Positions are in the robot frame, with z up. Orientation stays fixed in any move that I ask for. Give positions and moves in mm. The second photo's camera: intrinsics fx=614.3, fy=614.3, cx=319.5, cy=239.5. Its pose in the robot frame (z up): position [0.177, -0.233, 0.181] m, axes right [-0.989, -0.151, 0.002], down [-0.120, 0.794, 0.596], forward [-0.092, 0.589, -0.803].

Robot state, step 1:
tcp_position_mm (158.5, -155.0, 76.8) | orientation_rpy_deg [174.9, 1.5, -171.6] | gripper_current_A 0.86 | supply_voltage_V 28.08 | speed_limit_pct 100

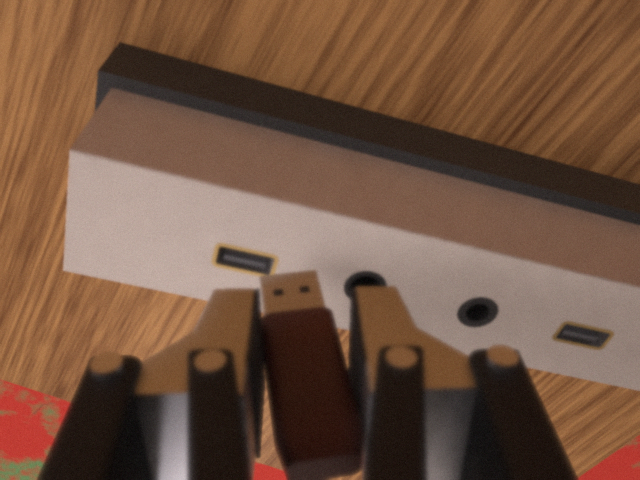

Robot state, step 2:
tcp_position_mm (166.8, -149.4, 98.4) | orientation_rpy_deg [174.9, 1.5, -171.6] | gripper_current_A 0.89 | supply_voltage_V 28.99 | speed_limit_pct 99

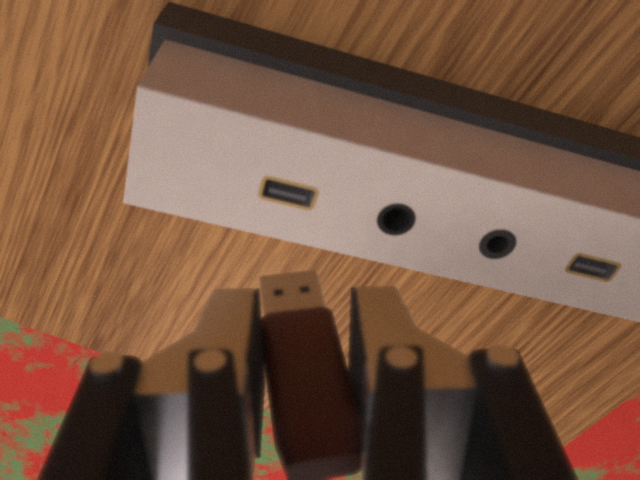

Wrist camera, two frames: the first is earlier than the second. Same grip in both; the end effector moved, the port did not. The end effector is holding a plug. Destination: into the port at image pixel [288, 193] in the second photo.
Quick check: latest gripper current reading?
0.89 A

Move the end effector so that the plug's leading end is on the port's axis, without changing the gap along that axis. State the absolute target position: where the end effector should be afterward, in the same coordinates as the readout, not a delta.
(168.1, -150.4, 98.4)
